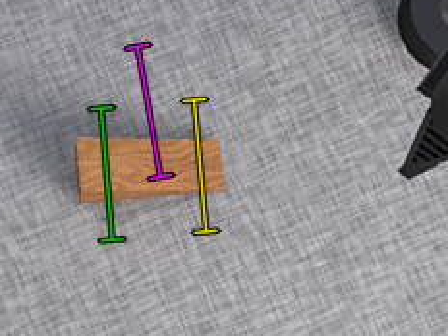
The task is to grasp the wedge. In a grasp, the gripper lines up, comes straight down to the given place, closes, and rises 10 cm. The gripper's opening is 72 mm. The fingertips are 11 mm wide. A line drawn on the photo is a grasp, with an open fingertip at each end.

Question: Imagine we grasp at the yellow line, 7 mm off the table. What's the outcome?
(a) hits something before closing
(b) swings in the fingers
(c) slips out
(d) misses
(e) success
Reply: e
